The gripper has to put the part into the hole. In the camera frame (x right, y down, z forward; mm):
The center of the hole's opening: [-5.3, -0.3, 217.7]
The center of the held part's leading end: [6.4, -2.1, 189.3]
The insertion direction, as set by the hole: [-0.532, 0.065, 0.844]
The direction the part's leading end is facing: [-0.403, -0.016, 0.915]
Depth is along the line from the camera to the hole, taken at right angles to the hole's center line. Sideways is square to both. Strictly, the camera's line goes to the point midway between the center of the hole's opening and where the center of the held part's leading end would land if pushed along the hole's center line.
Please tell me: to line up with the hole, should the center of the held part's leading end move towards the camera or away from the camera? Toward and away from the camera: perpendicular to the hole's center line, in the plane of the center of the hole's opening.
Away

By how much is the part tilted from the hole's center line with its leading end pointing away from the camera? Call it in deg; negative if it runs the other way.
8.9

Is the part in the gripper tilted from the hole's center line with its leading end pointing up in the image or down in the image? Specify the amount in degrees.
Up, 3.6 deg
